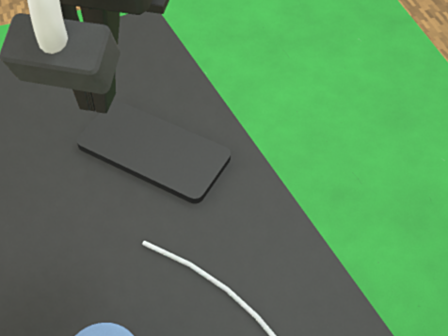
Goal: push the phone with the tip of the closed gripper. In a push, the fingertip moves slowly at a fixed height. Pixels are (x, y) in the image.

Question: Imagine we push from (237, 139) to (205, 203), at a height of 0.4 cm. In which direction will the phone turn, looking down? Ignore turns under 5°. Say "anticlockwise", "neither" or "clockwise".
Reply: clockwise
